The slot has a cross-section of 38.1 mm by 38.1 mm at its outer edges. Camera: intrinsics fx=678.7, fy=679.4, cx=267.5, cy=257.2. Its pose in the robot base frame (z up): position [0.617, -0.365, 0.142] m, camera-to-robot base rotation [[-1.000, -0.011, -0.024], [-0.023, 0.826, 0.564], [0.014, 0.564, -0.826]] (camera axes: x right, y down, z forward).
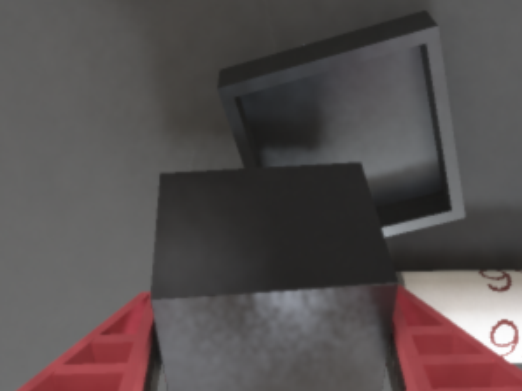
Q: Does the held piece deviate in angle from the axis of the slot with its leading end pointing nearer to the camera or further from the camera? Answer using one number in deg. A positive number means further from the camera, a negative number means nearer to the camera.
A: -8

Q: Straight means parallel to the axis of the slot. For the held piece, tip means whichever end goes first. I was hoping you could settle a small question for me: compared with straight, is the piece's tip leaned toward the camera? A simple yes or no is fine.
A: Yes

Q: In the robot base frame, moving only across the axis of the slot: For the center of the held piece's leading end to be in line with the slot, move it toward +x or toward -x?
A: -x

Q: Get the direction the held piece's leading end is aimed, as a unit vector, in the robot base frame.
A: [0.06, -0.13, -0.99]

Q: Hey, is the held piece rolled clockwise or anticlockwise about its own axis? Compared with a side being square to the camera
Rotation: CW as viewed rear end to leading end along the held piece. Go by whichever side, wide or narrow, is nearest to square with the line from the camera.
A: clockwise

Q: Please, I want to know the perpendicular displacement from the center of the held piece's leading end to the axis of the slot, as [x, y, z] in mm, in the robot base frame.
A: [-17.8, -9.6, 0.0]

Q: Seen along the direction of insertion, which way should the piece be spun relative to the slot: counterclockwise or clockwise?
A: It should be spun counterclockwise.

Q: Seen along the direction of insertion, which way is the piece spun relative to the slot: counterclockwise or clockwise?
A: It's spun clockwise.

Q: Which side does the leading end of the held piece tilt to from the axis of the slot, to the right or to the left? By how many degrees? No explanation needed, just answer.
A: 2° left

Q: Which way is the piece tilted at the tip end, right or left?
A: Left

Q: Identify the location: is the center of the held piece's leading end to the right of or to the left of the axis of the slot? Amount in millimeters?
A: 19.1 mm left

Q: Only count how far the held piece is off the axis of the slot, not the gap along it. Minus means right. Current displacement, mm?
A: 19.1 mm

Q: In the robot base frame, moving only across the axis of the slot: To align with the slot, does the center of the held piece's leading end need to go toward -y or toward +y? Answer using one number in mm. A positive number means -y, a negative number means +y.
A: 9.6

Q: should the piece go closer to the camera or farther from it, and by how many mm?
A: closer to the camera, 6.5 mm

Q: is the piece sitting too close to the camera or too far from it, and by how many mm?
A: too far from the camera, 6.5 mm
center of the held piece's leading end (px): [263, 243]
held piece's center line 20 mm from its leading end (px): [271, 319]
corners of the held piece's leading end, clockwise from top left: [159, 172], [361, 161], [348, 301], [180, 312]
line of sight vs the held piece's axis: 41°
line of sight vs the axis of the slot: 27°
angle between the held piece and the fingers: 8°
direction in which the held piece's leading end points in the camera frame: [-0.07, -0.67, 0.74]
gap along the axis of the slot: 18.5 mm
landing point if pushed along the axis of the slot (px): [262, 196]
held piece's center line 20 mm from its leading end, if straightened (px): [264, 308]
